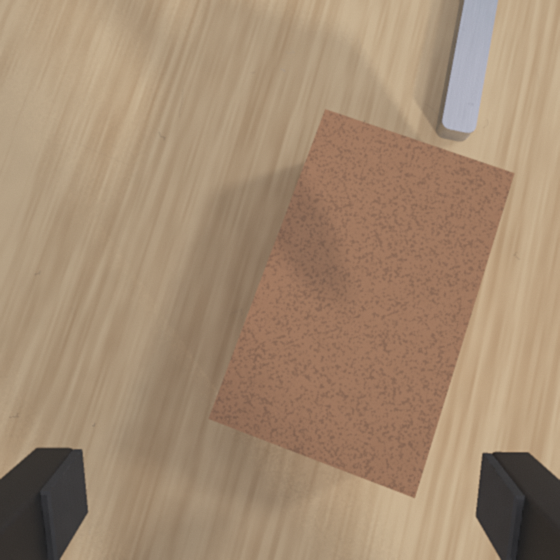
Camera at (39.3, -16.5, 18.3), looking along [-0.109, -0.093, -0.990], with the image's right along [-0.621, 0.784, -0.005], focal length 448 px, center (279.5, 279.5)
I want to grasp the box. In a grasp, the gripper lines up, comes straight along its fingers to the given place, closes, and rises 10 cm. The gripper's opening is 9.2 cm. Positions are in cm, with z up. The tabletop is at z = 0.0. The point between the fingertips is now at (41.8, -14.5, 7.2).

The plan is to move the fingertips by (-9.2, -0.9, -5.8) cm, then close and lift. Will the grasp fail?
Yes

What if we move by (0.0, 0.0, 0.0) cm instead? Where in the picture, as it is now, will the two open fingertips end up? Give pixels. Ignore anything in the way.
(87, 478) and (478, 482)

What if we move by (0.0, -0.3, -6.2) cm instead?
(152, 425) and (399, 427)
